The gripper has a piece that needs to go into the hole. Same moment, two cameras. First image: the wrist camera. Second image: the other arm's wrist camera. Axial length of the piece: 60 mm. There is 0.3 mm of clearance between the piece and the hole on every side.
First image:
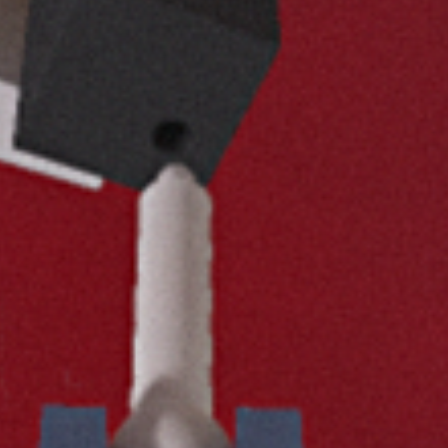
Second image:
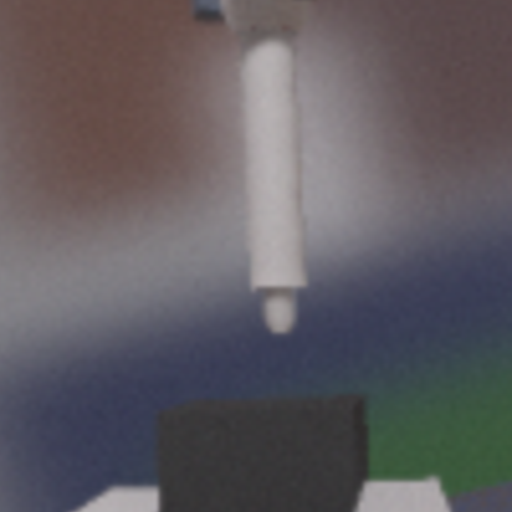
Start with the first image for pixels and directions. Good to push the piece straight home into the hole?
Not yet. Shift the piece 0.16 cm to the far side. Then slide it straight in.
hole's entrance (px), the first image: (172, 137)
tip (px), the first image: (175, 172)
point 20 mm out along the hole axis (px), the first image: (171, 265)
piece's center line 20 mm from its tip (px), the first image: (173, 307)
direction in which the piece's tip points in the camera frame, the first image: [0.01, -0.74, 0.67]
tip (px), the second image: (280, 333)
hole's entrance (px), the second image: (297, 399)
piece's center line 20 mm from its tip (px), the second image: (273, 166)
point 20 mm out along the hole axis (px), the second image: (291, 232)
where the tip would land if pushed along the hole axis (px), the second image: (283, 399)
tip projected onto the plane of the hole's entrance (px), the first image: (176, 124)
